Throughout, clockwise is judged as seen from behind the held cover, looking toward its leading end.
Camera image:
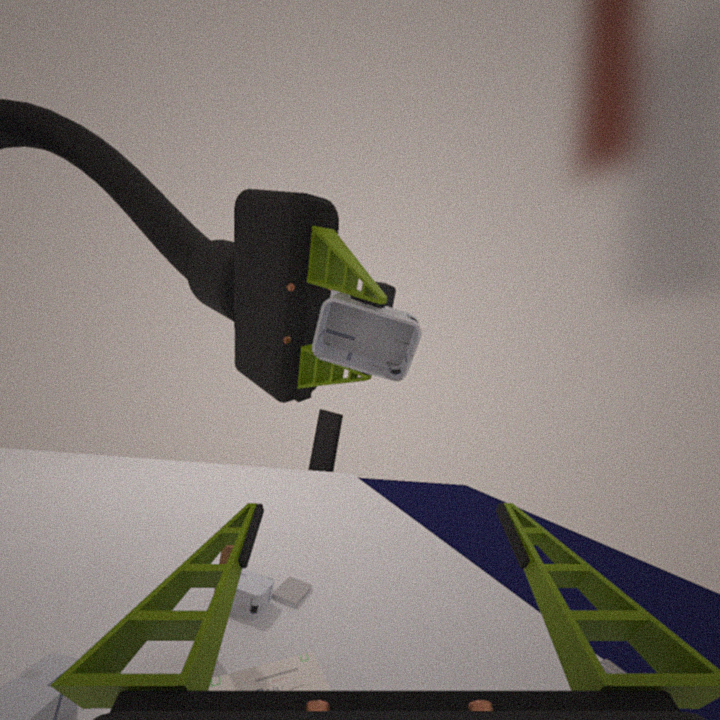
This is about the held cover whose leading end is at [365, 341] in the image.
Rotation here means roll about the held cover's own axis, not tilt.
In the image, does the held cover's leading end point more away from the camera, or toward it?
toward

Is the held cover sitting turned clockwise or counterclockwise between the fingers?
counterclockwise
